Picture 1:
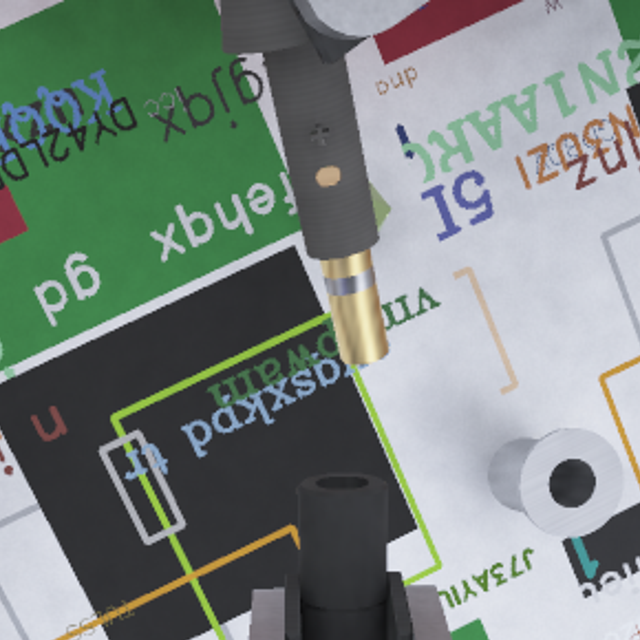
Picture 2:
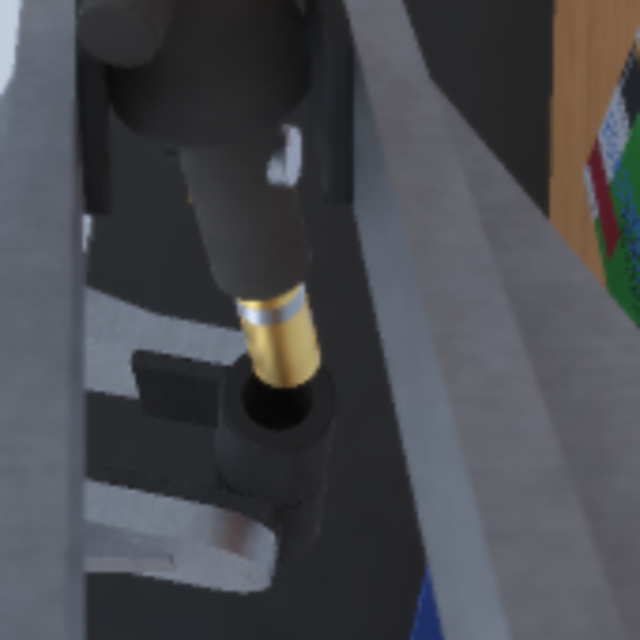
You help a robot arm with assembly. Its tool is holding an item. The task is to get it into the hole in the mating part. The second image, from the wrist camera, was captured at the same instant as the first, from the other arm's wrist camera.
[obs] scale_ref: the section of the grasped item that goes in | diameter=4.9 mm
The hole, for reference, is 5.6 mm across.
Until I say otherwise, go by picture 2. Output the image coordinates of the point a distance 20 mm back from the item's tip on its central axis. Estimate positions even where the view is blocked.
(239, 175)
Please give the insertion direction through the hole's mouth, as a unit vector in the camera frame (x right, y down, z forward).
[0.05, 0.52, 0.85]
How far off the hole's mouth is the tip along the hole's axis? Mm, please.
12.6 mm
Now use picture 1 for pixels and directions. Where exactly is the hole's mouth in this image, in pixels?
(342, 482)
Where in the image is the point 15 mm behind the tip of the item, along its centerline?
(334, 204)
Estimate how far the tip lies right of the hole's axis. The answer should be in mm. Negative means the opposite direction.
2.4
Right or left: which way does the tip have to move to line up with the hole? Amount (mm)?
Left, 2.4 mm
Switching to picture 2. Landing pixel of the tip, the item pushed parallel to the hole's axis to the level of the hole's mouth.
(281, 428)
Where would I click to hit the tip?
(287, 361)
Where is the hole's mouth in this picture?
(277, 396)
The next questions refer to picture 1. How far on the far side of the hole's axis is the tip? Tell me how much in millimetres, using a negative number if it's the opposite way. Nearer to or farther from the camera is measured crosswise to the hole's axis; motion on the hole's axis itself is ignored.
0.9
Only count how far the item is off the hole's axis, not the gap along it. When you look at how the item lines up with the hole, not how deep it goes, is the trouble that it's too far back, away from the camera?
Yes
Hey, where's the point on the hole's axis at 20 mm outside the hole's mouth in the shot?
(339, 279)
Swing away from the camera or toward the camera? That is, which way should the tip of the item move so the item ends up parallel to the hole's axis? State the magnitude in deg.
Toward, 14 degrees
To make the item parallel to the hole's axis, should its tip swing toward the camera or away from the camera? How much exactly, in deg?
Toward, 14 degrees
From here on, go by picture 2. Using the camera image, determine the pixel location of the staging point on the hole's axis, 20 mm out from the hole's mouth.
(286, 285)
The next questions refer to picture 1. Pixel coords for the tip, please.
(365, 354)
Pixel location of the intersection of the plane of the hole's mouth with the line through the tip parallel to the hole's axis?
(366, 480)
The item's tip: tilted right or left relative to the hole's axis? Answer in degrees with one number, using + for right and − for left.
11
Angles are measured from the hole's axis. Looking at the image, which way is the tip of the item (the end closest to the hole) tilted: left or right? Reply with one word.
right
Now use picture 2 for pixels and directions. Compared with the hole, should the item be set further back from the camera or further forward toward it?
Further back
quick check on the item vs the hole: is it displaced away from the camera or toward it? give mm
toward the camera, 2.5 mm
